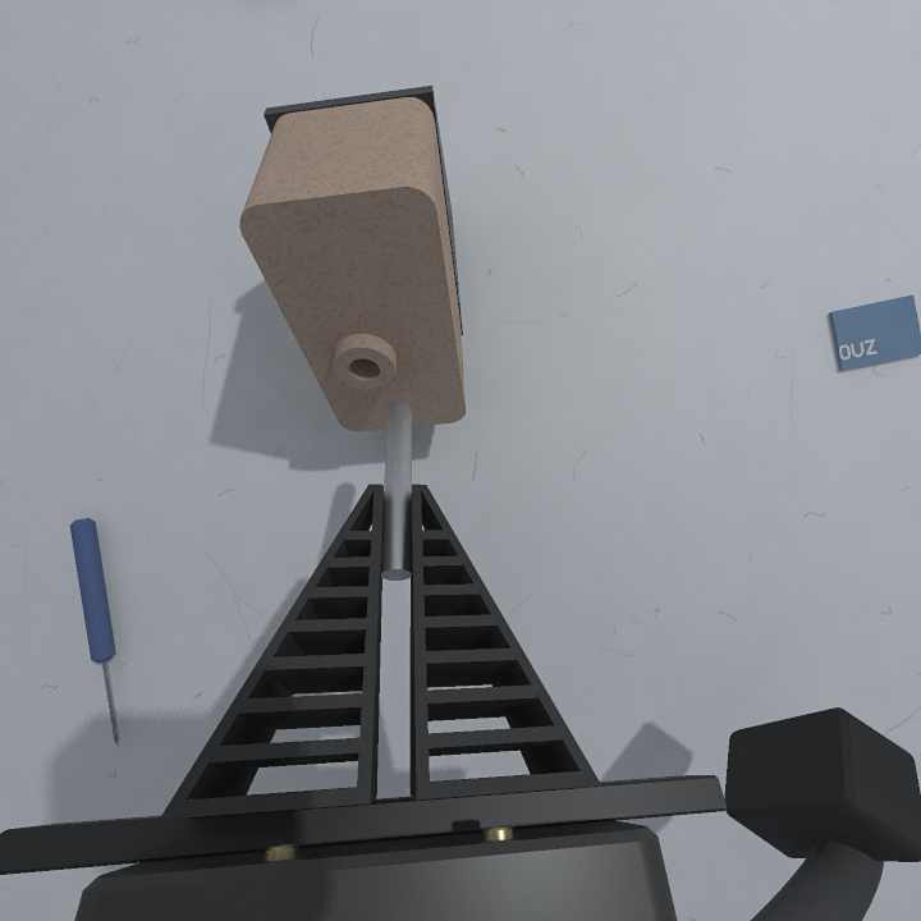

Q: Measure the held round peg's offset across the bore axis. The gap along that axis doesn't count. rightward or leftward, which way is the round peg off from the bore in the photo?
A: rightward
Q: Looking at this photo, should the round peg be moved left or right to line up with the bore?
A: It should be moved left.
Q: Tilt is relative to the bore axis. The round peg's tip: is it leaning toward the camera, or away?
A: away
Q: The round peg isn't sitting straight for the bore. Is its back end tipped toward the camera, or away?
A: Toward
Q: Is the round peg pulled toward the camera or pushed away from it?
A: pushed
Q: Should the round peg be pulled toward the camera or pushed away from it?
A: pulled
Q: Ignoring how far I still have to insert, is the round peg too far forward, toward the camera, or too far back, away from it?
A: It's too far back.
